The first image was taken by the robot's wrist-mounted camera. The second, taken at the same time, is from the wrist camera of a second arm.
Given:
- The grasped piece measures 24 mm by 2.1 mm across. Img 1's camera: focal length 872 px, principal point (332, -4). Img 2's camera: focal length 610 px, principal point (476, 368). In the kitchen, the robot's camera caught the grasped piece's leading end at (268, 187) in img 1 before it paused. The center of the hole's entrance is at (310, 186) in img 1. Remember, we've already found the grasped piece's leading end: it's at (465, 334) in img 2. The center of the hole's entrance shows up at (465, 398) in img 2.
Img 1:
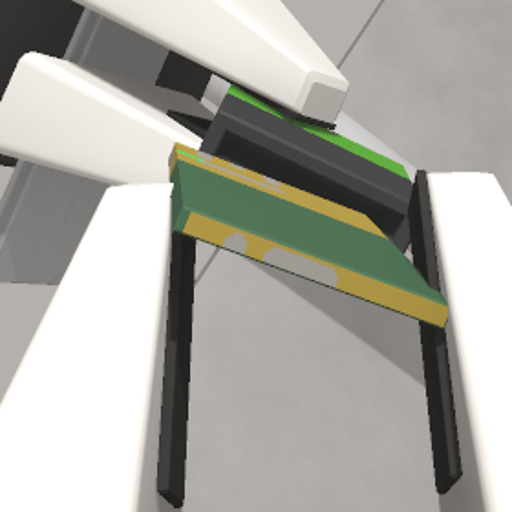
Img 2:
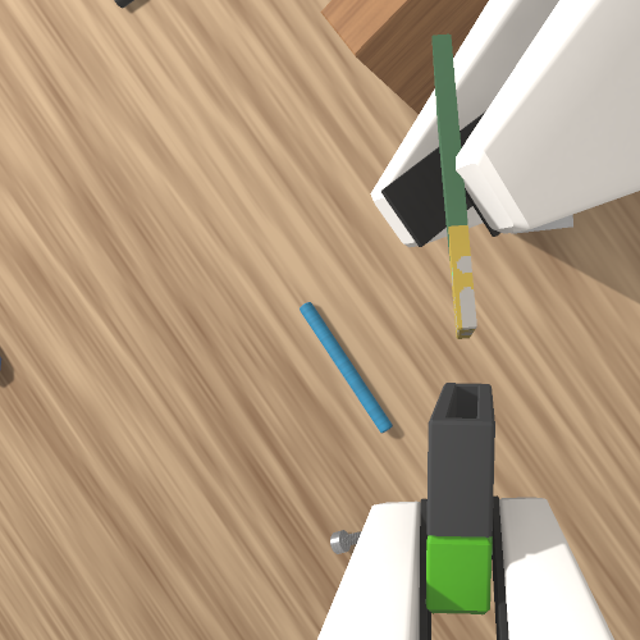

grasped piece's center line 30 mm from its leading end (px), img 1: (313, 262)
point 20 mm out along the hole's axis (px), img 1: (313, 236)
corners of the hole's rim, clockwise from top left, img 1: (226, 131), (405, 216), (393, 241), (214, 156)
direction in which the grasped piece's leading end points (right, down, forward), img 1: [-0.20, 0.01, 0.98]
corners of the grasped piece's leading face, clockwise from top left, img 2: (458, 330), (477, 328), (470, 338), (456, 339)
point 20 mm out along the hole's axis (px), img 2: (468, 252)
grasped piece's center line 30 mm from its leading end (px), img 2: (444, 100)
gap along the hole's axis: 9.3 mm
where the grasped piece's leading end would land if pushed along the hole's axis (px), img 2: (463, 406)
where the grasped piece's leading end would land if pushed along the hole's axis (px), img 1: (270, 167)

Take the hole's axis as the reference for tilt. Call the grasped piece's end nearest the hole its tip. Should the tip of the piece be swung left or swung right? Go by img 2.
It should be swung left.

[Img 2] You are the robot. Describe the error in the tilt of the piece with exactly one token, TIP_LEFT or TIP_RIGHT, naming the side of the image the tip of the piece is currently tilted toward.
TIP_RIGHT

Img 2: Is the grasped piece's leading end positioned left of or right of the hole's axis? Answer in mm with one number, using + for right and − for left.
-0.2

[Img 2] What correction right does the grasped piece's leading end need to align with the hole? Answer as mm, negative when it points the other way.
+0.2

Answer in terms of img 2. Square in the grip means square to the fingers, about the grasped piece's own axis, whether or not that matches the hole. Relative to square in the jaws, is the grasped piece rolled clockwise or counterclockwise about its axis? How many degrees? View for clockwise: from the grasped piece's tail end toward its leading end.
clockwise, 25°

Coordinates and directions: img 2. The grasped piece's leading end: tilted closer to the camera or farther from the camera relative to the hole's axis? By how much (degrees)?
closer, 7°

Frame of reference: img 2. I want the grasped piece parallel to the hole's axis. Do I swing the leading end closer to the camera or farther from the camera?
farther

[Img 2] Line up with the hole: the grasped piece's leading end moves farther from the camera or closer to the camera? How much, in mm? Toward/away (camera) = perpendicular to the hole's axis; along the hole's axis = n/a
farther, 5.6 mm

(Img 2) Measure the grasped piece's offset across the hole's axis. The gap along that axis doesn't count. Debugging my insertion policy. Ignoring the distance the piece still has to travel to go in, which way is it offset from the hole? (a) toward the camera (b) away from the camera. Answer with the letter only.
a

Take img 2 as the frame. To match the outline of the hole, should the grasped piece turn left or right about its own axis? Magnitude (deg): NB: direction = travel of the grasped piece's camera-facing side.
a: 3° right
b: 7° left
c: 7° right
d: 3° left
d
